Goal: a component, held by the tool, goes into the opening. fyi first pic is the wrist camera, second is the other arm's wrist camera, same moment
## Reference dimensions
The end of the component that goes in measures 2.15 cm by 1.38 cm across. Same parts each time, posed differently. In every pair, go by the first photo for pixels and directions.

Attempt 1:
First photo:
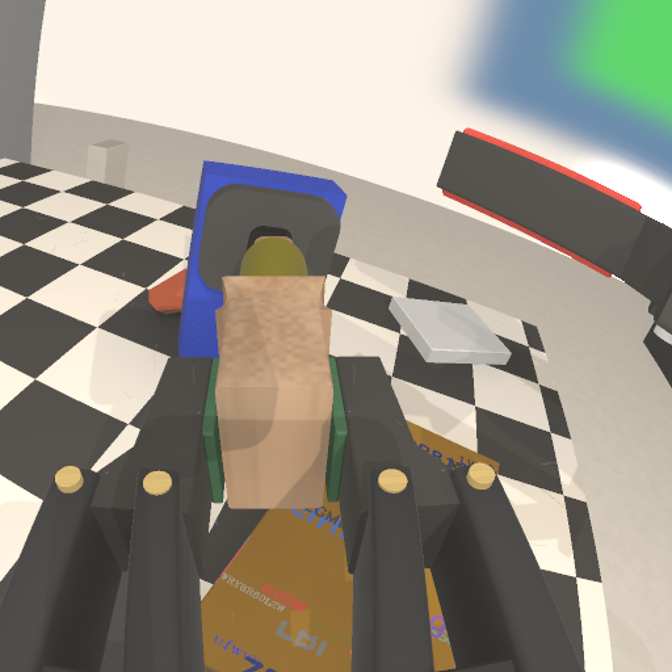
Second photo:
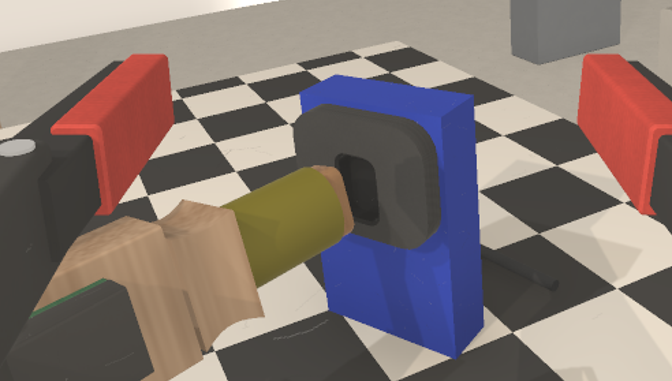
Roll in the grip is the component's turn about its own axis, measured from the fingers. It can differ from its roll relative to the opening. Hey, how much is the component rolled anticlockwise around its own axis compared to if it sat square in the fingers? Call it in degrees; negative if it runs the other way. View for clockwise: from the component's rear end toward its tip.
0
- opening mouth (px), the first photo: (266, 256)

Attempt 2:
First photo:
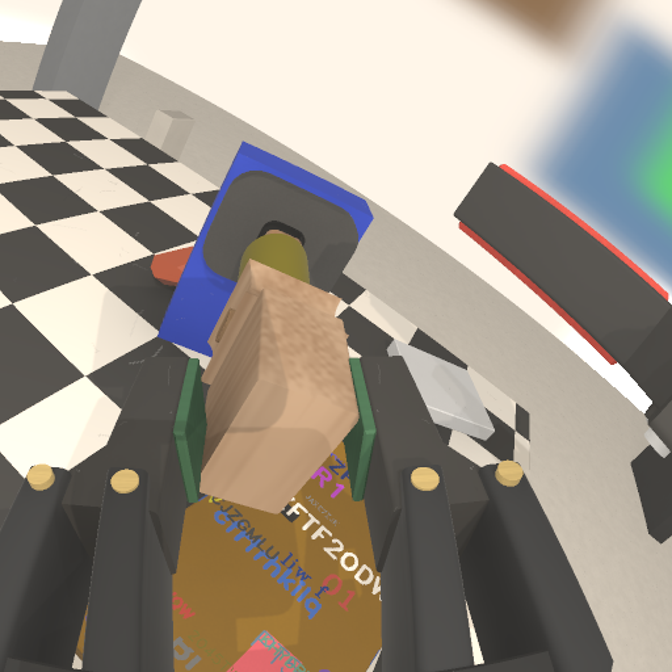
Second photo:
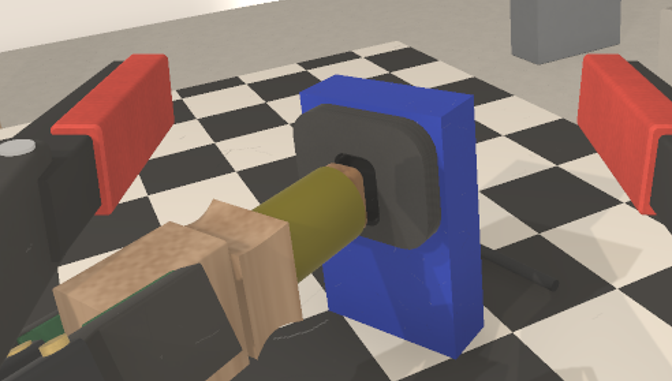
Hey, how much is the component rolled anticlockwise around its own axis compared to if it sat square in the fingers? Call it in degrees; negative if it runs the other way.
-26
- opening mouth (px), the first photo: (274, 253)

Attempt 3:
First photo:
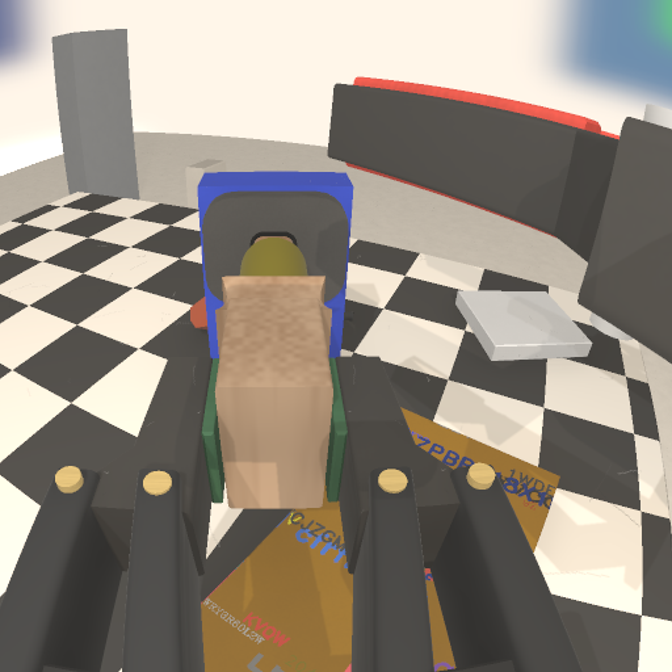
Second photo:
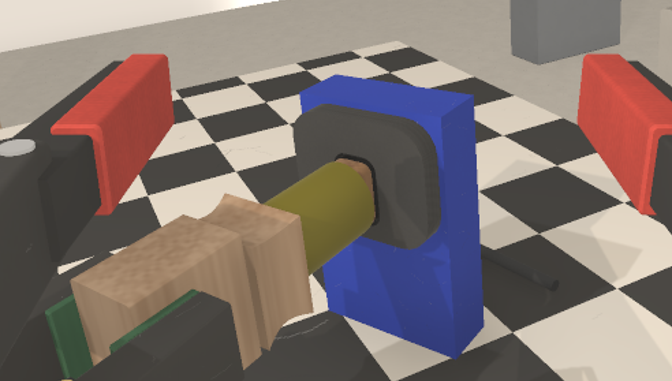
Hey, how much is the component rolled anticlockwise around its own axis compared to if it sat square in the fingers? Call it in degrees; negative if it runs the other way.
0
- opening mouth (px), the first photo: (273, 262)

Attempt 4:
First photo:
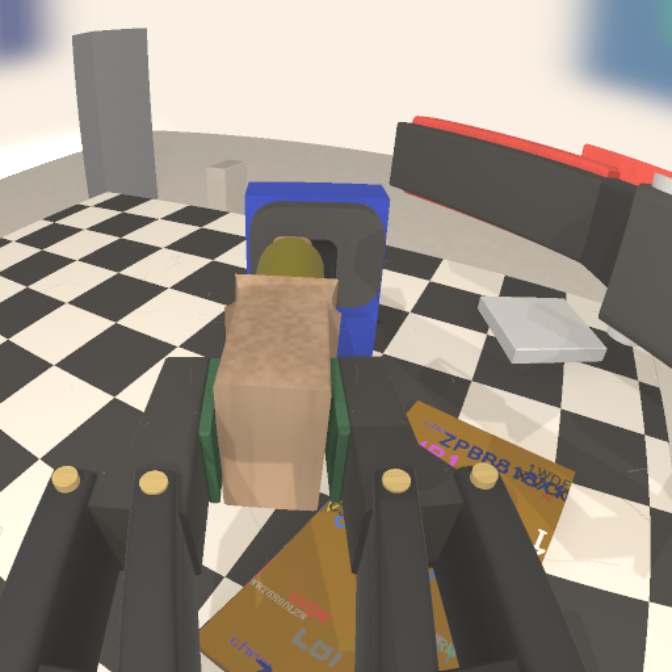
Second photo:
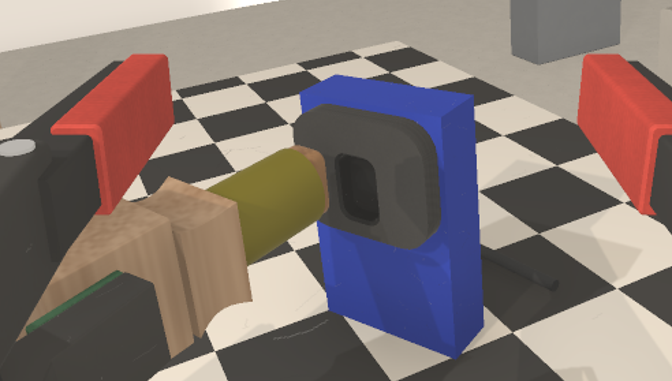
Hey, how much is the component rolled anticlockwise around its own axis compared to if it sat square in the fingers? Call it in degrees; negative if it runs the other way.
-1
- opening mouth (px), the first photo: (314, 268)

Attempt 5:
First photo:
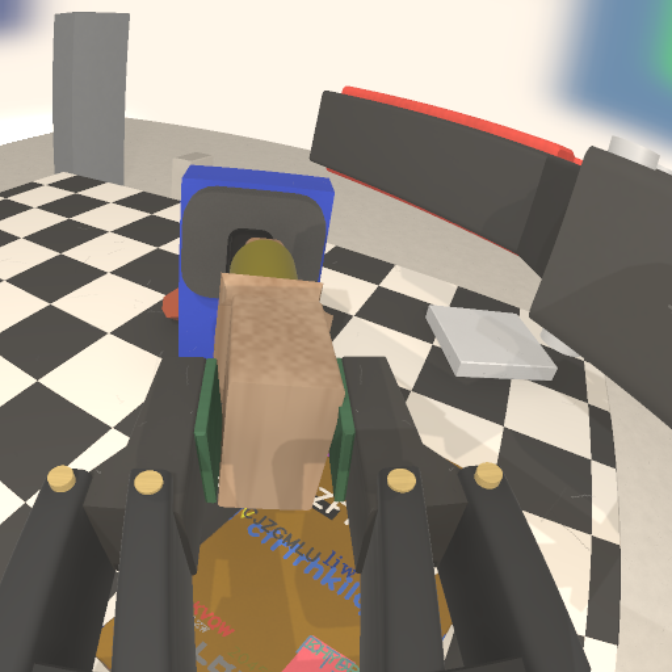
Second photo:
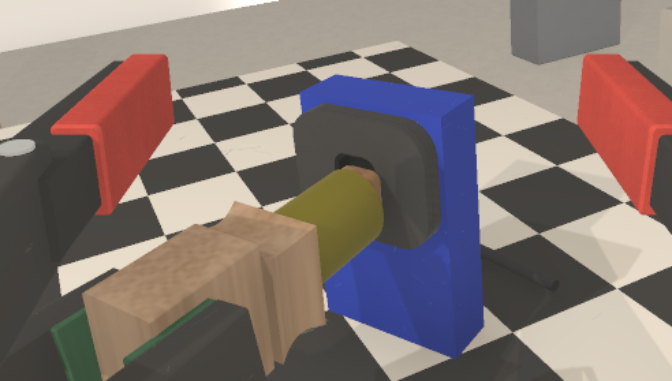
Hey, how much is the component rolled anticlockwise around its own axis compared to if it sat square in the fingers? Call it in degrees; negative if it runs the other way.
-8
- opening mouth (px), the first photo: (249, 259)

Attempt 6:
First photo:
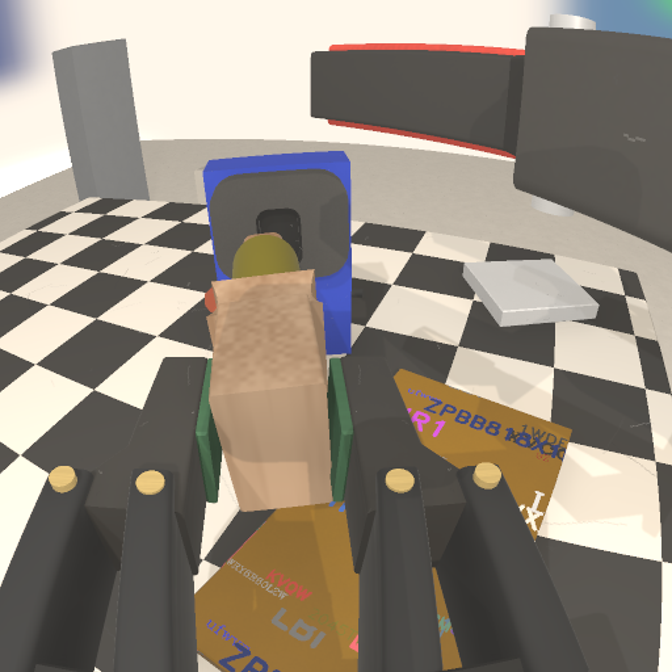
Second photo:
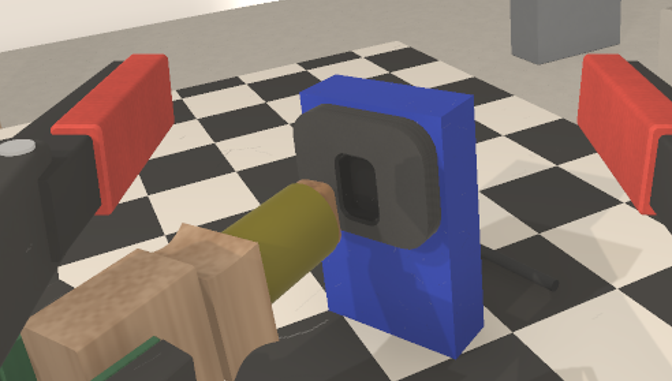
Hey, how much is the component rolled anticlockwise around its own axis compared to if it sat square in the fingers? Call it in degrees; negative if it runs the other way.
6
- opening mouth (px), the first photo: (279, 239)
